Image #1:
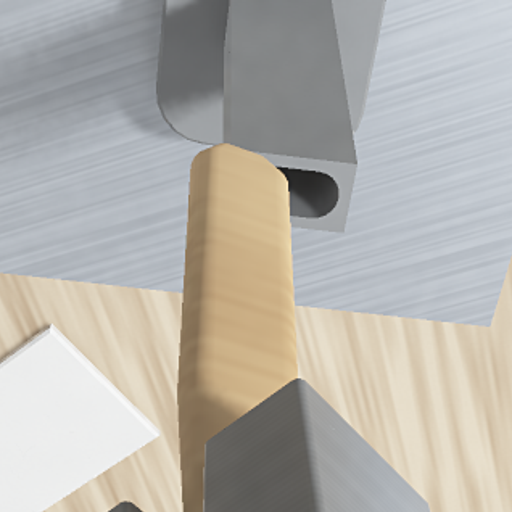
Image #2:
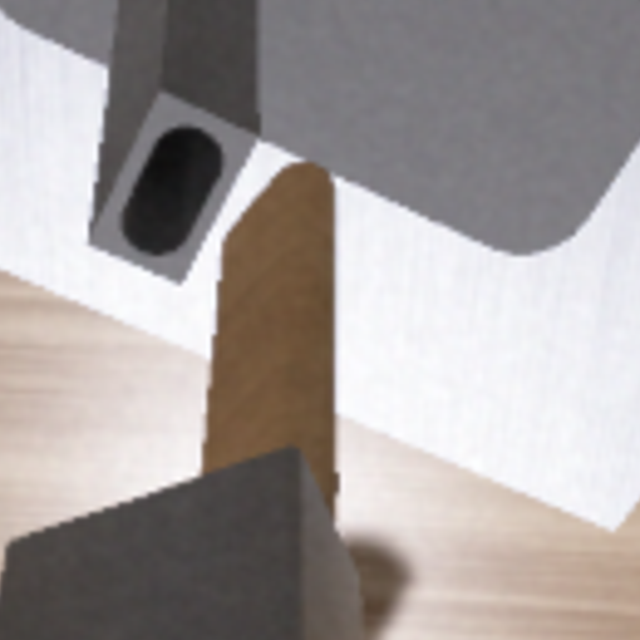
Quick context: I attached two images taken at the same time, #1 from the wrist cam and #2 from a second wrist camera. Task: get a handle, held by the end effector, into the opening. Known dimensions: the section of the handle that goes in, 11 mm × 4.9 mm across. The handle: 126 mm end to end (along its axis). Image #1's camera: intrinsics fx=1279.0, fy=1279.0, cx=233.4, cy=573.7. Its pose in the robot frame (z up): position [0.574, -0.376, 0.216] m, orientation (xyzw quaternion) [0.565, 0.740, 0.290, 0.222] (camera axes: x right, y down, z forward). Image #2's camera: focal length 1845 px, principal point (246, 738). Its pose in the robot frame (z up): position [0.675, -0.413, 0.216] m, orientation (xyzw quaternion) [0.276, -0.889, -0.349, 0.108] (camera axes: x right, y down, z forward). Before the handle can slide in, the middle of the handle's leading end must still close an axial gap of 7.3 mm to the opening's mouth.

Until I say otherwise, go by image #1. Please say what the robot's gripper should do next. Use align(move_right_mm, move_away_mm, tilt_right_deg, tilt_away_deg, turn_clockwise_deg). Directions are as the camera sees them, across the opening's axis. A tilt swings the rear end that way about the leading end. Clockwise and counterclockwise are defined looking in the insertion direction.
align(5.5, 7.6, 0, -2, -13)
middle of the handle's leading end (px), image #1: (239, 161)
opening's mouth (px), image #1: (288, 192)
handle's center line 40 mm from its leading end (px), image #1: (238, 376)
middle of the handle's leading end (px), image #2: (279, 197)
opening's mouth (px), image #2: (171, 192)
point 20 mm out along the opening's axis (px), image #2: (163, 316)
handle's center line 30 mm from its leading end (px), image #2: (270, 400)
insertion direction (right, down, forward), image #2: [0.00, -0.68, 0.73]
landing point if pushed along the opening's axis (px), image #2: (277, 156)
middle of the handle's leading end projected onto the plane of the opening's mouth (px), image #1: (239, 133)
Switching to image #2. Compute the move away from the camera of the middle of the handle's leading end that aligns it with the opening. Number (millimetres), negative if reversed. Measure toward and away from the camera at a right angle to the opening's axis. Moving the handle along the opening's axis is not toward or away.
3.4
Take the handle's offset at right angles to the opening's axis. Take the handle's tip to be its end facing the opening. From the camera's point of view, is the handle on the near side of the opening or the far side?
The near side.
